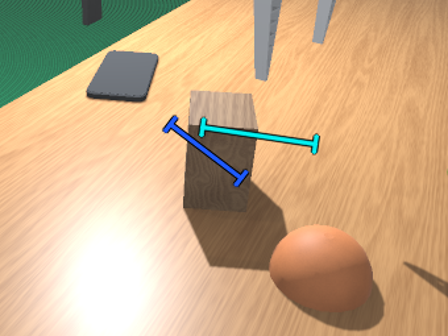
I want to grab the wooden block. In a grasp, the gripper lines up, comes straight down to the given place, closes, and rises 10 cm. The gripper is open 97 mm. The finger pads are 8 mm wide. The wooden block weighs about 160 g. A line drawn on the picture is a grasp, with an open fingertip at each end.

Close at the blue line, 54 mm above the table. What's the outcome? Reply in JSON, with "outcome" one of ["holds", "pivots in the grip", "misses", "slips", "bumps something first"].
{"outcome": "slips"}
